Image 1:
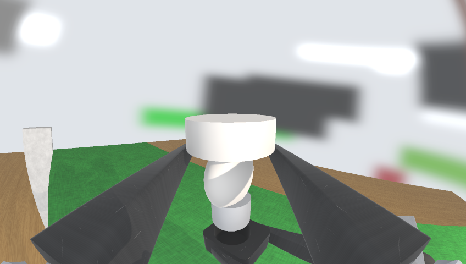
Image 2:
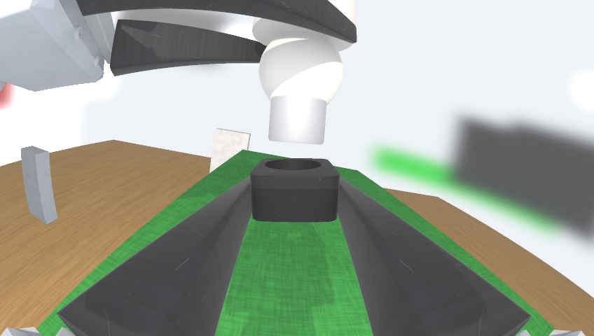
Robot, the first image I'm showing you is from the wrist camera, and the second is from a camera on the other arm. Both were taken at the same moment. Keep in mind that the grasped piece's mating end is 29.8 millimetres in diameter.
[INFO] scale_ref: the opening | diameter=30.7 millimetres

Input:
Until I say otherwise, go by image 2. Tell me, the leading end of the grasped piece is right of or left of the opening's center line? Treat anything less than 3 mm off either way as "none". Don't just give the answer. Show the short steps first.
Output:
Tip at (295, 142), opening at (293, 163)
Gap along the axis ≈ 11.4 mm
Pushed straight in, it lands at (295, 163)
Its miss has a component of 2.7 px right
Scale that way ≈ 1.86 px/mm
Offset = 2.7 / 1.86 = 1.5 mm
Answer: none
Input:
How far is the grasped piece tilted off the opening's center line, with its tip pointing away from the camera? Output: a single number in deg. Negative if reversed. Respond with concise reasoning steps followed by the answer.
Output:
If it were straight, the grasped piece would be seen about 85° from end-on
It's seen about 88° from end-on
Its tail end leans 88 - 85 = 3° farther from the camera, so its tip points closer to the camera
Answer: -3
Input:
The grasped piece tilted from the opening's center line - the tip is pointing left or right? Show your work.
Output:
Tip at (295, 142)
50 mm back along its center line: (302, 53)
If it were straight, that would be at (296, 51)
The difference has a component of 5.8 px right
At about 1.84 px/mm, that's 5.8 / 1.84 = 3.2 mm
Its tail end leans asin(3.2 / 50) = 4° that way, so its tip points left
Answer: Left
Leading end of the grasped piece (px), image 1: (231, 219)
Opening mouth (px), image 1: (232, 231)
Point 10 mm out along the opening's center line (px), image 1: (232, 223)
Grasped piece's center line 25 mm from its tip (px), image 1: (230, 193)
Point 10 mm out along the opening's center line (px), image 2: (293, 145)
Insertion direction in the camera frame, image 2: [-0.01, 0.98, 0.21]
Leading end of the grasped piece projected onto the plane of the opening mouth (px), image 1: (231, 228)
